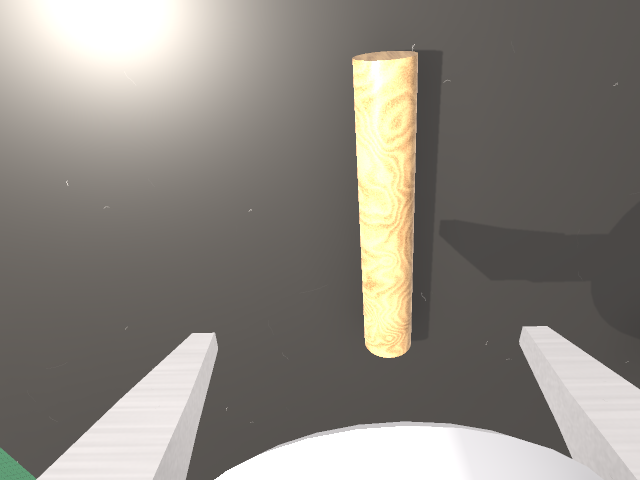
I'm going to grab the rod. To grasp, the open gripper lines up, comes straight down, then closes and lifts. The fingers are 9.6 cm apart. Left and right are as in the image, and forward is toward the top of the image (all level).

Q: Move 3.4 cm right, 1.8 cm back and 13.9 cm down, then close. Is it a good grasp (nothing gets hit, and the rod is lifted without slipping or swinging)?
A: Yes.

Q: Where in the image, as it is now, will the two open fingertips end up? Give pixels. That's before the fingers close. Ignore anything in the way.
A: [324, 206] and [482, 202]

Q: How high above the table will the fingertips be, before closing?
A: 0.8 cm
